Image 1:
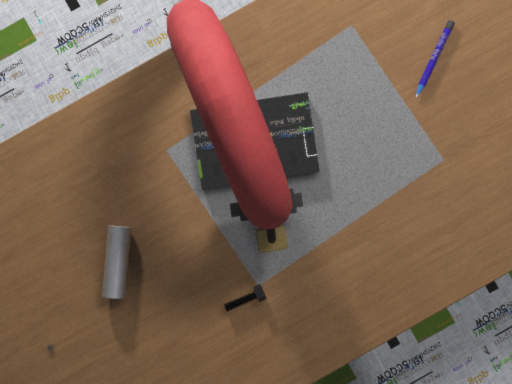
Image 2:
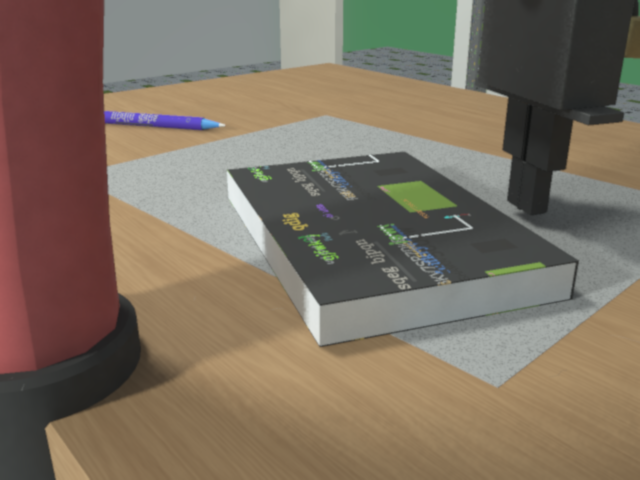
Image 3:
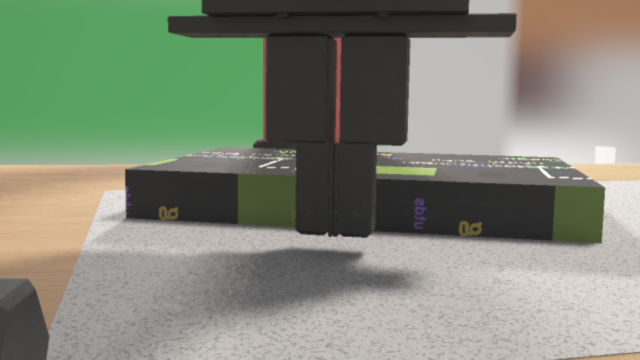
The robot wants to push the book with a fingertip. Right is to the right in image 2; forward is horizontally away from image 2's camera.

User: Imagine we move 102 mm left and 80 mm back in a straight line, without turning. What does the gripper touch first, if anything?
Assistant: The book
